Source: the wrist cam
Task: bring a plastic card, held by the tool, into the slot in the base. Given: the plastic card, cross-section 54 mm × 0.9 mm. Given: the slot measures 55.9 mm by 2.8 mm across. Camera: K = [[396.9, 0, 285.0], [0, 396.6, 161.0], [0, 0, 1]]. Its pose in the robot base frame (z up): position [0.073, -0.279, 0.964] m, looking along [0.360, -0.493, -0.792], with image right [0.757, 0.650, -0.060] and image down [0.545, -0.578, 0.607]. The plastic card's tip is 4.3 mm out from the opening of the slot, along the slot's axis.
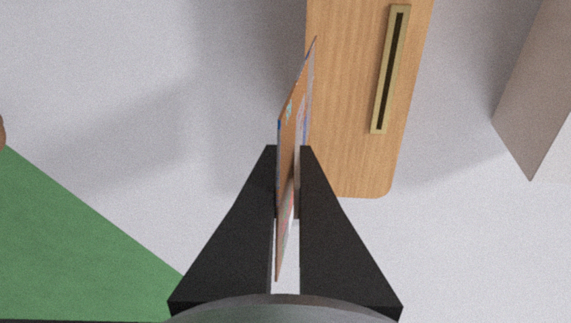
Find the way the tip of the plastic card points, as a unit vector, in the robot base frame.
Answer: [0.16, -0.02, -0.99]
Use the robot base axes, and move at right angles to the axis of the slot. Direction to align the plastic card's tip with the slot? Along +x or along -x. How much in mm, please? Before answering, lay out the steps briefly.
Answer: Move right ≈ 34.4 mm, along [0.59, 0.81, 0.00]
Move farther from the camera ≈ -0.6 mm, along [0.81, -0.59, 0.00]
x: 34.4 × 0.59 + -0.6 × 0.81 = 19.8 mm
Answer: +x, 19.8 mm
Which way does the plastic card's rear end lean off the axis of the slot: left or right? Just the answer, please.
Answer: left
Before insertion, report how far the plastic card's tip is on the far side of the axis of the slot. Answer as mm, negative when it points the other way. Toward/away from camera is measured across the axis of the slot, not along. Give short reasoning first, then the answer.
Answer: Tip at (312, 96), slot at (388, 76)
Gap along the axis ≈ 4.3 mm
Pushed straight in, it lands at (312, 91)
Its miss has a component of 1.3 px farther from the camera
Scale that way ≈ 2.0 px/mm
Offset = 1.3 / 2.0 = 0.6 mm
Answer: 0.6
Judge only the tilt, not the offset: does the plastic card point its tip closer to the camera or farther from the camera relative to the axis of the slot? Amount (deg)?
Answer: farther, 8°
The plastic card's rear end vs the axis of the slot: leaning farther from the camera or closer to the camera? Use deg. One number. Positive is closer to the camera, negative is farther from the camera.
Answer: 8
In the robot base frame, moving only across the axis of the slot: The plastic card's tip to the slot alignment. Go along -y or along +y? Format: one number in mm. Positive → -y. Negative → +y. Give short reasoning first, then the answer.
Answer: Move right ≈ 34.4 mm, along [0.59, 0.81, 0.00]
Move farther from the camera ≈ -0.6 mm, along [0.81, -0.59, 0.00]
y: 34.4 × 0.81 + -0.6 × -0.59 = 28.2 mm
Answer: -28.2
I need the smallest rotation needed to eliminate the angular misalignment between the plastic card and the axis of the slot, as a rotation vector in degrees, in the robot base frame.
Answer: [1, 9, 0]
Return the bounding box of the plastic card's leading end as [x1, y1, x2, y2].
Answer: [308, 38, 317, 146]
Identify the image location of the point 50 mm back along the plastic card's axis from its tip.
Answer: (296, 148)
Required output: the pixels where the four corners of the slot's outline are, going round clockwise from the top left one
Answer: (396, 12), (403, 12), (381, 129), (375, 129)
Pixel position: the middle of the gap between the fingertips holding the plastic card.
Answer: (288, 159)
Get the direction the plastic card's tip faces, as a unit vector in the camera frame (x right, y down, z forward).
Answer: [0.17, -0.50, 0.85]
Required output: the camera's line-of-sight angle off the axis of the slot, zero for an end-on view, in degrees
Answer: 27°
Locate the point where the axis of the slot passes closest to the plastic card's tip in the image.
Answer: (389, 81)
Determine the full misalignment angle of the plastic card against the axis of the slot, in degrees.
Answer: 9°
